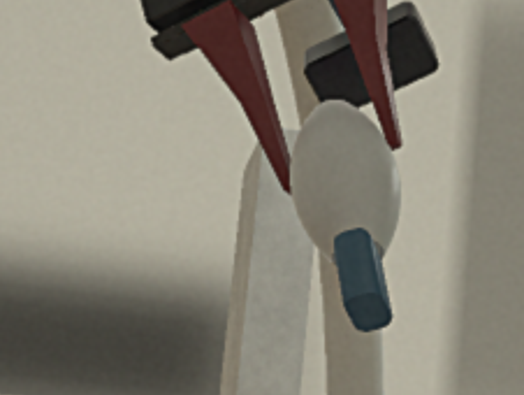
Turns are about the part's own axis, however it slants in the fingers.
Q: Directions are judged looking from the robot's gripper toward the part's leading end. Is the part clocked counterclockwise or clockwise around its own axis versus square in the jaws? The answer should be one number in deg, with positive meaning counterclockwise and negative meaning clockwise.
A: 8.5

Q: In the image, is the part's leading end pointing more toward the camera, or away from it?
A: toward

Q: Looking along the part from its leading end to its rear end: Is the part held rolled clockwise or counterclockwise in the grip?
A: clockwise

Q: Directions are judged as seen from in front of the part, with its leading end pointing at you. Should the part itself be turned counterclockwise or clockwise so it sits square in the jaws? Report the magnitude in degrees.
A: counterclockwise, 8.5 degrees

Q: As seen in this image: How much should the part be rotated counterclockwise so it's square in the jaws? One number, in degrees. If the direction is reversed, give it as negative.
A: 8.5
